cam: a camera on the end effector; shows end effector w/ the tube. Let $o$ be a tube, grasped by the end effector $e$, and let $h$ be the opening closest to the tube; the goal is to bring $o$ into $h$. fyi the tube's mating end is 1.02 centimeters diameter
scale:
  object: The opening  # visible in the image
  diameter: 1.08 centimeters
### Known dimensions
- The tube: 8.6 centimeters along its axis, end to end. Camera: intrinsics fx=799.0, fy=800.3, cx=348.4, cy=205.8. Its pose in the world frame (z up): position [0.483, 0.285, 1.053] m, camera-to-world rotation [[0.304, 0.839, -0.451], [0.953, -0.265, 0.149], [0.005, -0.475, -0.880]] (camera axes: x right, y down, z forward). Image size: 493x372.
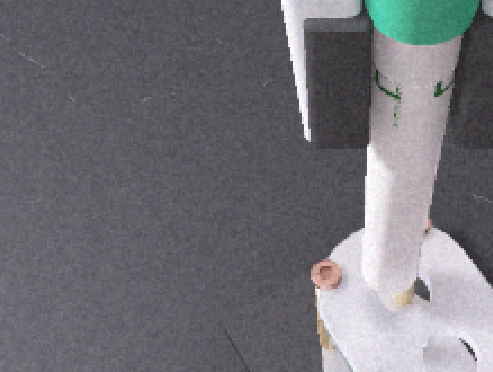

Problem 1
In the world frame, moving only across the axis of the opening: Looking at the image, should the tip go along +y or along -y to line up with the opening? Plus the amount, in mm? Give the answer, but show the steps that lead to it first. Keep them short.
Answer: Move right ≈ 3.3 mm, along [0.46, 0.89, 0.00]
Move to the far side ≈ 0.7 mm, along [-0.89, 0.46, 0.00]
y: 3.3 × 0.89 + 0.7 × 0.46 = 3.3 mm
=> +y, 3.3 mm
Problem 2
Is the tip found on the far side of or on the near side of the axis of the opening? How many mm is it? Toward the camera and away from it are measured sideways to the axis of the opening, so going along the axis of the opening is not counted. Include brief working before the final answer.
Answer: Tip at (389, 271), opening at (404, 289)
Gap along the axis ≈ 9.0 mm
Pushed straight in, it lands at (387, 290)
Its miss has a component of 3.5 px to the near side
Scale that way ≈ 4.73 px/mm
Offset = 3.5 / 4.73 = 0.7 mm
=> near side, 0.7 mm
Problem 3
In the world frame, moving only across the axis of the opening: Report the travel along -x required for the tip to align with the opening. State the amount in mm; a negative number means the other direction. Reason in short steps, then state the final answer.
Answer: Move right ≈ 3.3 mm, along [0.46, 0.89, 0.00]
Move to the far side ≈ 0.7 mm, along [-0.89, 0.46, 0.00]
x: 3.3 × 0.46 + 0.7 × -0.89 = 0.9 mm
=> -0.9
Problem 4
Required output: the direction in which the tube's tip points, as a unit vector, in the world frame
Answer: [0.00, 0.01, -1.00]
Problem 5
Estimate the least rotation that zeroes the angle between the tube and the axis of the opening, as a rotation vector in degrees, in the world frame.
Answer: [0, 0, 0]
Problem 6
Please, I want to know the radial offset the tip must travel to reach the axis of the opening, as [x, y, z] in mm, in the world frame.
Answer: [0.8, 3.3, 0.0]
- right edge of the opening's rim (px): (432, 293)
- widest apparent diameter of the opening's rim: 55 px
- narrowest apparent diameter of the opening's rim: 50 px
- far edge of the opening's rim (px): (408, 264)
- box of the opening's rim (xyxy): [377, 264, 432, 314]
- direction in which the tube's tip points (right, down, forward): [0.00, 0.47, 0.88]
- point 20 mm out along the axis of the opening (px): (412, 244)
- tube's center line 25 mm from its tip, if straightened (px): (397, 207)
